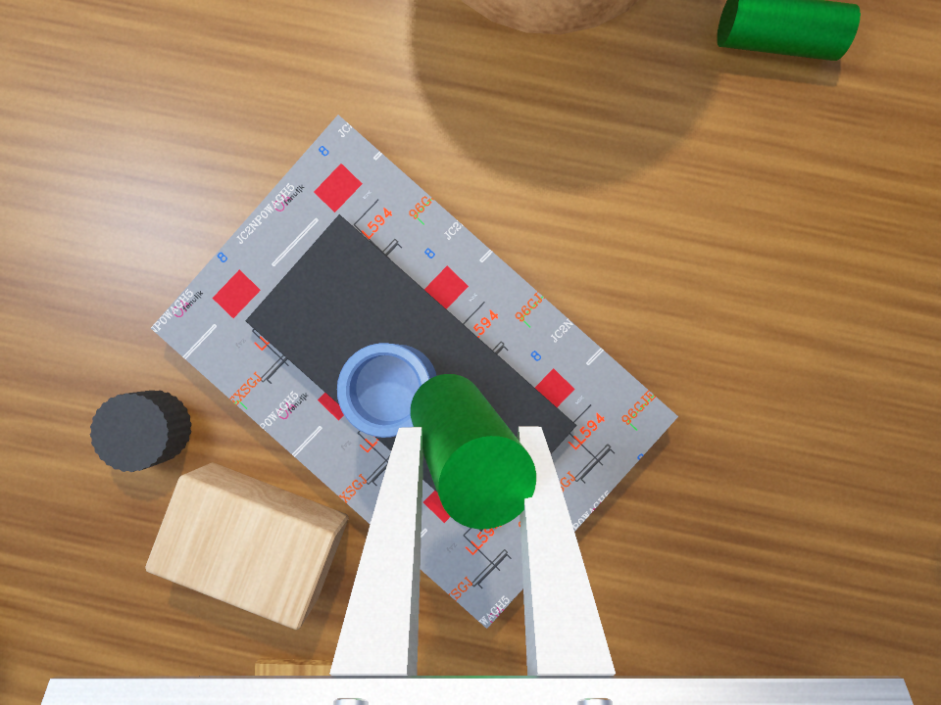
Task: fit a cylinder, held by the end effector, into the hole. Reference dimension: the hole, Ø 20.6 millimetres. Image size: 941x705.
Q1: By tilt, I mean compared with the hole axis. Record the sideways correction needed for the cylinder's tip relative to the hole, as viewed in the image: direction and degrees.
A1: Right, 12.3°
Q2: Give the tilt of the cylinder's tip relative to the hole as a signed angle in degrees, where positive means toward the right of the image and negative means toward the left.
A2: -12.3°
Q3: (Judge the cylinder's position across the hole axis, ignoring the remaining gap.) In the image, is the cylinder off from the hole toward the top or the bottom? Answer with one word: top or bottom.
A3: bottom
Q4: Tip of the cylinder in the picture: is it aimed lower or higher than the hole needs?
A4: higher
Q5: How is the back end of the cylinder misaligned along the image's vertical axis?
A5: Tilted down
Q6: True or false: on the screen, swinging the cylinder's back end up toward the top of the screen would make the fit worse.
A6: False
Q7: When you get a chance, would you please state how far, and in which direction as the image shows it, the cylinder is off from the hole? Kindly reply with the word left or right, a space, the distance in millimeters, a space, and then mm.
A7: right 19 mm
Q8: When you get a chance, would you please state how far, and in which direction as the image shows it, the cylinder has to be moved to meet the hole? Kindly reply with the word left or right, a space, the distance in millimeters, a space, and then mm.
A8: left 19 mm
